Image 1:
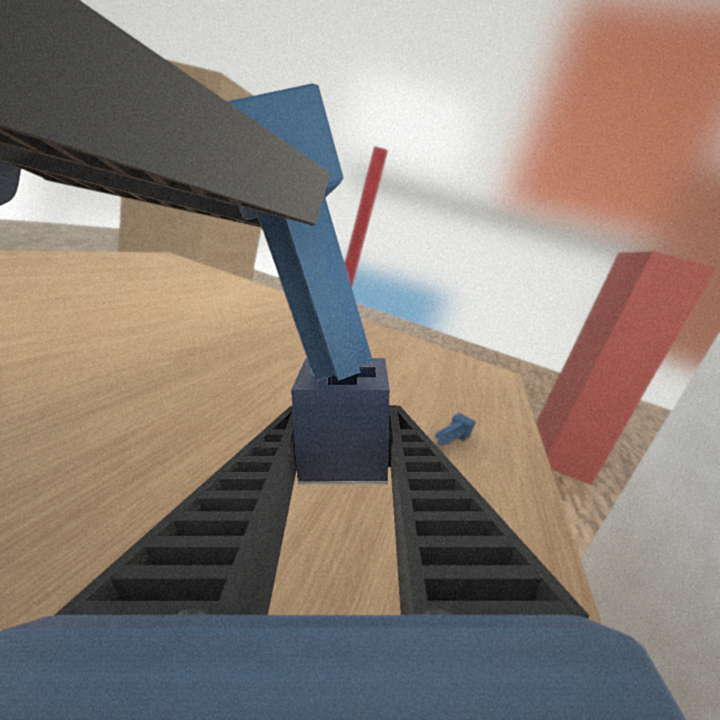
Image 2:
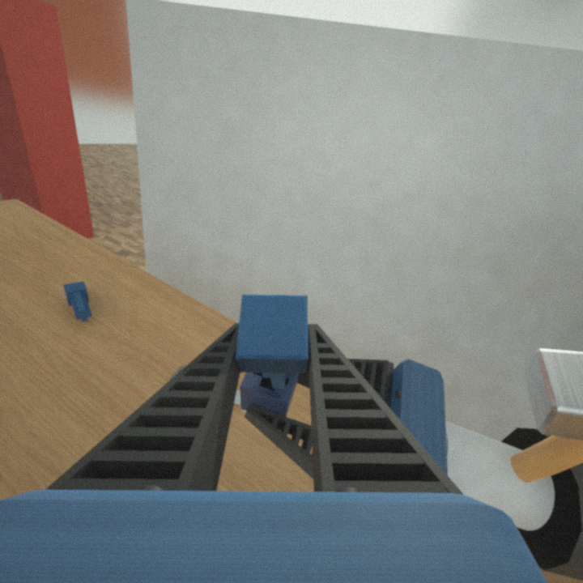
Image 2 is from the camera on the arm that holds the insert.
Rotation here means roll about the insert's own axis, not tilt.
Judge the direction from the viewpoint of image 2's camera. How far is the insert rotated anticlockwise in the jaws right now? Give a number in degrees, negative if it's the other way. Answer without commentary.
0
